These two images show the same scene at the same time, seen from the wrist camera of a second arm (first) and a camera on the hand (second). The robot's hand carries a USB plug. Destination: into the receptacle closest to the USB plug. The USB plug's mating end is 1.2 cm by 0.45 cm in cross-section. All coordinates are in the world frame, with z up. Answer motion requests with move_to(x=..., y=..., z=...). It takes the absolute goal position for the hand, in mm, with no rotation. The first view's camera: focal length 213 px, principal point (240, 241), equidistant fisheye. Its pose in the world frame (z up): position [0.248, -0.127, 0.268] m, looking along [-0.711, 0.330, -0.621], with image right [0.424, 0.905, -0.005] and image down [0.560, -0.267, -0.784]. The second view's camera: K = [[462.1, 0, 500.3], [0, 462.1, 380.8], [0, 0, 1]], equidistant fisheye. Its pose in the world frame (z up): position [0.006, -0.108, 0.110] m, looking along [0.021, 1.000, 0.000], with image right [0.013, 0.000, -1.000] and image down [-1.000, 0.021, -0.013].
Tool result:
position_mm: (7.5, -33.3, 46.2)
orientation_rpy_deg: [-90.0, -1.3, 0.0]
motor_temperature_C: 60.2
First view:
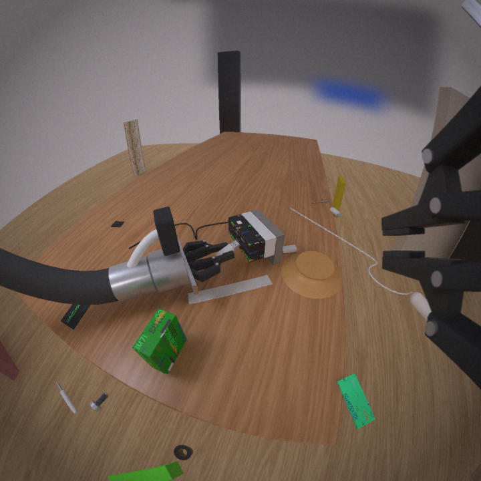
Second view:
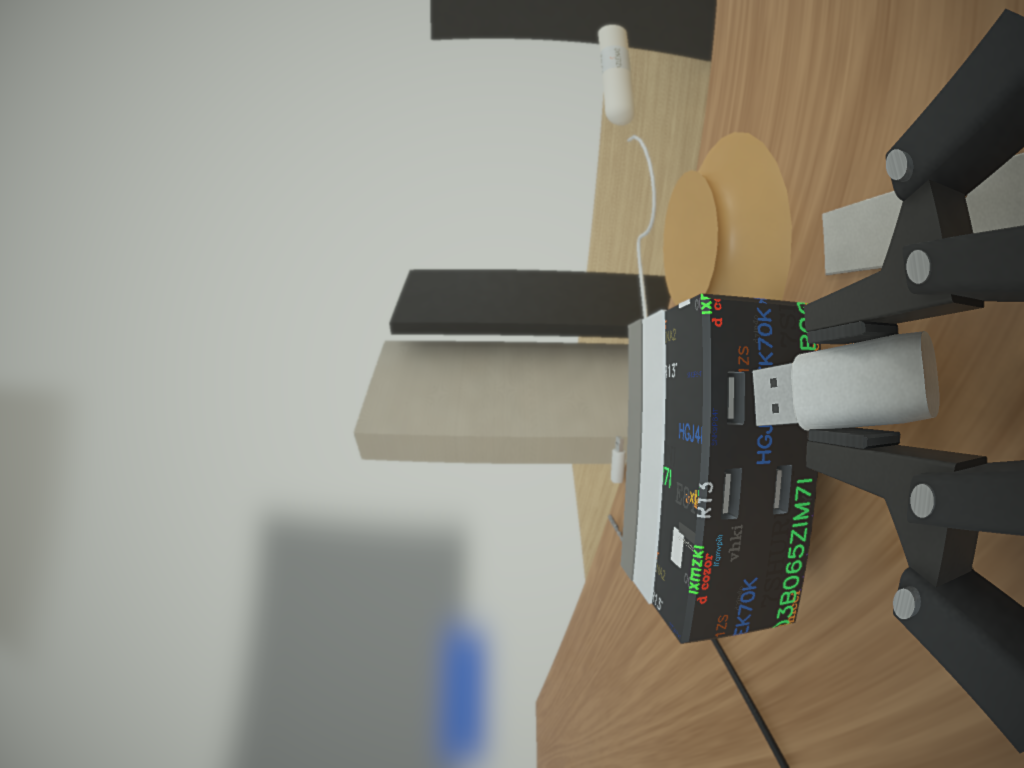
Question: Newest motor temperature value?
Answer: 60.2 C
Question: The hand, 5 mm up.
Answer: move_to(x=7.5, y=-33.3, z=51.2)
